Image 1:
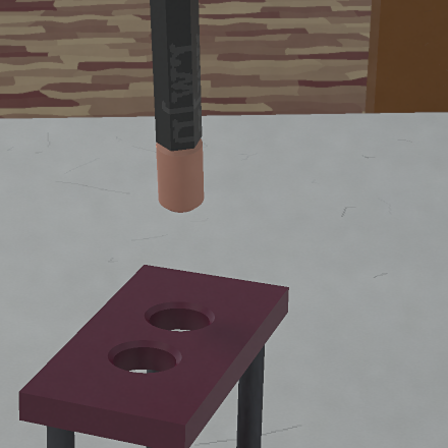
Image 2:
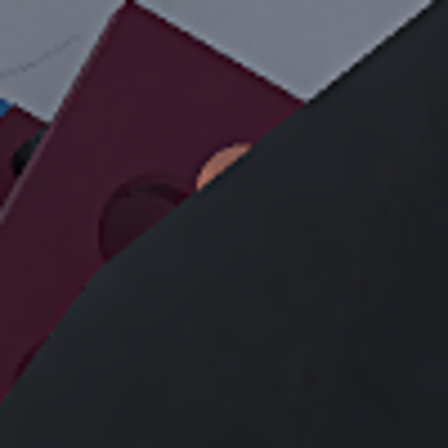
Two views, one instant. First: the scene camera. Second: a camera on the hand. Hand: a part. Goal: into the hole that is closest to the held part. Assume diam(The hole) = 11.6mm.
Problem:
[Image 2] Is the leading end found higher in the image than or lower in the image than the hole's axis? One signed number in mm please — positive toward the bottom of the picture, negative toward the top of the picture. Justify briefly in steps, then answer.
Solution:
Leading end at (237, 189), hole at (160, 235)
Gap along the axis ≈ 23.6 mm
Pushed straight in, it lands at (159, 242)
Its miss has a component of 7.1 px toward the bottom of the picture
Scale that way ≈ 9.39 px/mm
Offset = 7.1 / 9.39 = 0.8 mm
Final answer: +0.8
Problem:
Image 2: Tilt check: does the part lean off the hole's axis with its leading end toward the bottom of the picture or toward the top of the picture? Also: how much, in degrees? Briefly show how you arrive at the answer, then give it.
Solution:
Leading end at (237, 189)
10 mm back along its center line: (264, 189)
If it were straight, that would be at (273, 164)
The difference has a component of 24.5 px toward the bottom of the picture
At about 10.26 px/mm, that's 24.5 / 10.26 = 2.4 mm
Its rear end leans asin(2.4 / 10) = 14° that way, so its leading end points toward the top of the picture
Final answer: 14° up
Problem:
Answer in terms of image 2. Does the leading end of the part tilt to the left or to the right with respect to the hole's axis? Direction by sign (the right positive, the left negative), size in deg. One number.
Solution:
+3
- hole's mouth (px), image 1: (179, 316)
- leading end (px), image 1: (181, 202)
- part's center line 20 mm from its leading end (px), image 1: (178, 111)
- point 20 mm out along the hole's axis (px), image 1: (181, 219)
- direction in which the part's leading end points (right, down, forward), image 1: [0.09, 0.81, 0.57]
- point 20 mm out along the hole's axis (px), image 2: (225, 190)
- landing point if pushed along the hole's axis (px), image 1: (179, 317)
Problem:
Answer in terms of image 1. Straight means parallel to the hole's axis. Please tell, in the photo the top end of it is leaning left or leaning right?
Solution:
left
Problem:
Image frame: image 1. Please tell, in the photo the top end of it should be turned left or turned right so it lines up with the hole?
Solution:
right
